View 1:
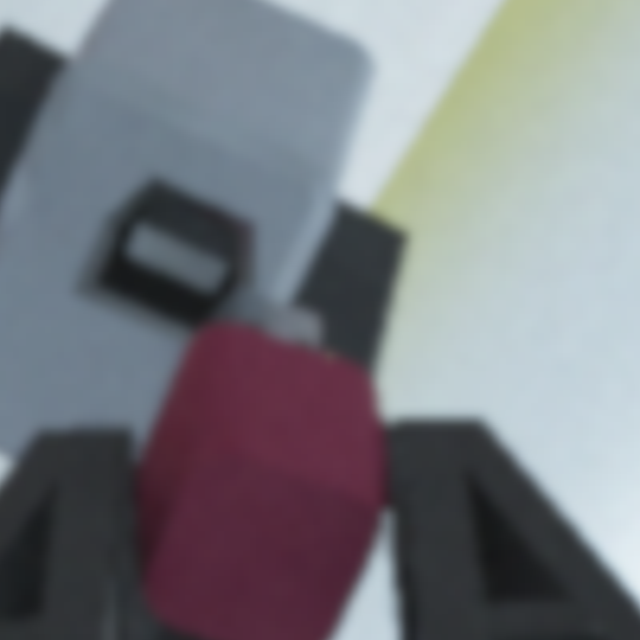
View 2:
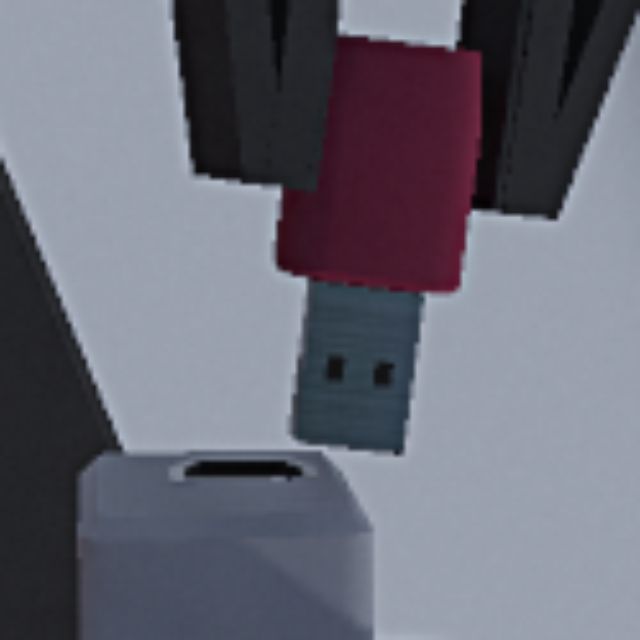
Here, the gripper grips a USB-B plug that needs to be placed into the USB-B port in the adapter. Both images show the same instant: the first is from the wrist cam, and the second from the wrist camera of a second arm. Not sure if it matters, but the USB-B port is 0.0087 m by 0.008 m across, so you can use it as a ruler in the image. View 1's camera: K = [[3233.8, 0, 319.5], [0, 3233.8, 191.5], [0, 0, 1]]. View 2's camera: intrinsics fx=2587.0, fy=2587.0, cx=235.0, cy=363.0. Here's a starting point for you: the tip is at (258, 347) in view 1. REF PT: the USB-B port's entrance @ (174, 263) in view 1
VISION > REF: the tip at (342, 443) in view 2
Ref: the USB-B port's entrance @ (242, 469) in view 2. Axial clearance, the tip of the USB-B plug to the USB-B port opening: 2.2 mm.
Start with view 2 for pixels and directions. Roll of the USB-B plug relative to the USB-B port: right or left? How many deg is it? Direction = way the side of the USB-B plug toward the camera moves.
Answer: 2° right
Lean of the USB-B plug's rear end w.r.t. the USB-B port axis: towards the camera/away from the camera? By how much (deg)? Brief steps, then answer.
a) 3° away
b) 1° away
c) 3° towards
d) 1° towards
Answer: If it were straight, the USB-B plug would be seen about 81° from end-on
It's seen about 84° from end-on
Its rear end leans 84 - 81 = 3° away from the camera, so its tip points towards the camera
So: a
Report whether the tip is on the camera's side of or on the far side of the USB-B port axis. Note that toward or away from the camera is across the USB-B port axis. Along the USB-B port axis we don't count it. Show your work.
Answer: View 2: tip at (342, 443), USB-B port at (242, 469)
View 1: tip at (258, 347), USB-B port at (174, 263)
Let g be the gap along the axis, d the offset away from view 2's camera, and s the offset to the right in view 2
s ≈ 7.4 mm
In view 2 it looks 1.9 mm out along the axis: 0.99 g + 0.17 d = 1.9
In view 1 it looks 3.0 mm out along the axis: 0.4 g - 0.91 d + 0.1 s = 3.0
Solving: g = 2.2 mm, d = -1.5 mm
So: camera's side
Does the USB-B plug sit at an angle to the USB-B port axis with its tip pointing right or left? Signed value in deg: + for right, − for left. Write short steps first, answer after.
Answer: Tip at (342, 443)
20 mm back along its center line: (378, 172)
If it were straight, that would be at (340, 170)
The difference has a component of 37.6 px right
At about 13.78 px/mm, that's 37.6 / 13.78 = 2.7 mm
Its rear end leans asin(2.7 / 20) = 8° that way, so its tip points left
So: -8
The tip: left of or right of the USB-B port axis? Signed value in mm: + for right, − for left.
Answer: 7.4
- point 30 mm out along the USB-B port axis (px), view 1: (93, 454)
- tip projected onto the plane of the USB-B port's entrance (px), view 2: (342, 472)
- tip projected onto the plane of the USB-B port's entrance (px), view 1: (262, 335)
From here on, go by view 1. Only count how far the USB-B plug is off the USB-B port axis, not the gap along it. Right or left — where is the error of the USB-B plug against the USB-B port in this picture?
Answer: Right
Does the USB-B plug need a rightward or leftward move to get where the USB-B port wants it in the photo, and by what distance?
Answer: Leftward, 7.1 mm
